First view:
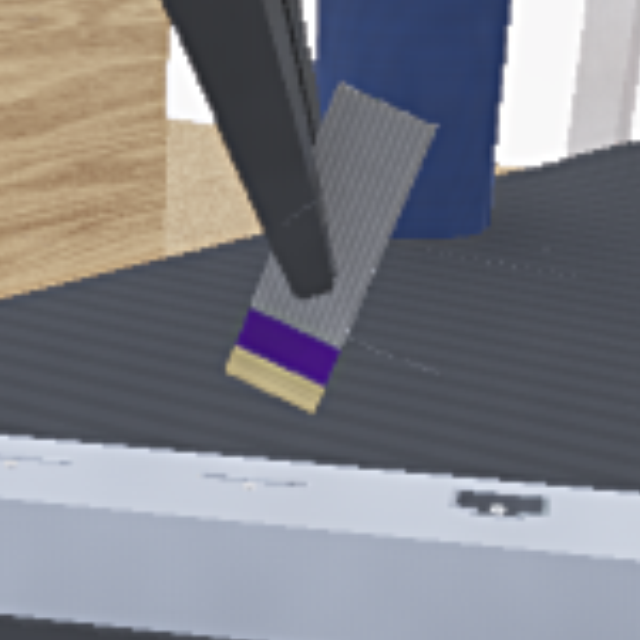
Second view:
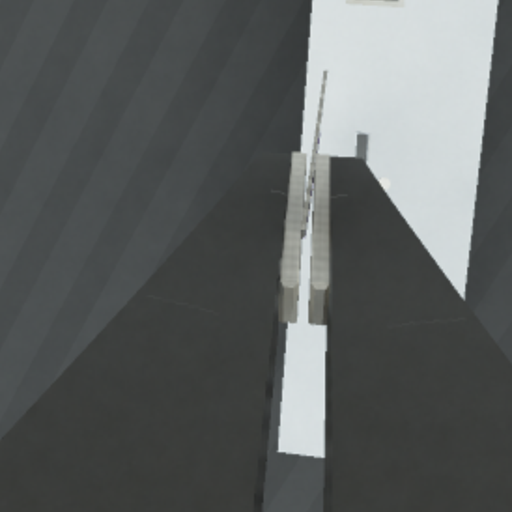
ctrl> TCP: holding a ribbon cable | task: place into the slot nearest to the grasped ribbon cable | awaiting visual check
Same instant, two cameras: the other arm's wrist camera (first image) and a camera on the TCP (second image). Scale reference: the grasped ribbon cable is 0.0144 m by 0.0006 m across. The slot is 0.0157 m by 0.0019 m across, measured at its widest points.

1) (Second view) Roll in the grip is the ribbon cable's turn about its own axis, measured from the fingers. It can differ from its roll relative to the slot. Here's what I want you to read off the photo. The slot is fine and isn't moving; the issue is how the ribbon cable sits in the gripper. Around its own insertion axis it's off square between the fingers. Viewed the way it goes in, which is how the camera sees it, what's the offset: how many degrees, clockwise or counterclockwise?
5 degrees clockwise

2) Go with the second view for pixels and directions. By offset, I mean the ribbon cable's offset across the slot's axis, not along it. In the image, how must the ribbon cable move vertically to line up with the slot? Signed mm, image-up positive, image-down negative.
-1 mm

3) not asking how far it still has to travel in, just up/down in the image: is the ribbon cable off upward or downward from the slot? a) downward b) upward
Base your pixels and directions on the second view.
b

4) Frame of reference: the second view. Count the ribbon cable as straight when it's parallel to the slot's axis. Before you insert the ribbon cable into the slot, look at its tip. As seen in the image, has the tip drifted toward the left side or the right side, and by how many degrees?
The left side, 2 degrees

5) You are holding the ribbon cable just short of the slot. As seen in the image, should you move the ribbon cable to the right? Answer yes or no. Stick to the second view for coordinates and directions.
Yes

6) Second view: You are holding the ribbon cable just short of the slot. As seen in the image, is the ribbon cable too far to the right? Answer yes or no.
No

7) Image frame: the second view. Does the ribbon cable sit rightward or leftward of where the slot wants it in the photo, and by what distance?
Leftward, 8 mm

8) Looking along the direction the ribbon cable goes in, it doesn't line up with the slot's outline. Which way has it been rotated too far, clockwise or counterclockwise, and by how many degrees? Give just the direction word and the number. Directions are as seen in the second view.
clockwise 3

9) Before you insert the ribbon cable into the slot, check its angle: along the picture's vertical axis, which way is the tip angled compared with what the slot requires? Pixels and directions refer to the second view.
Down
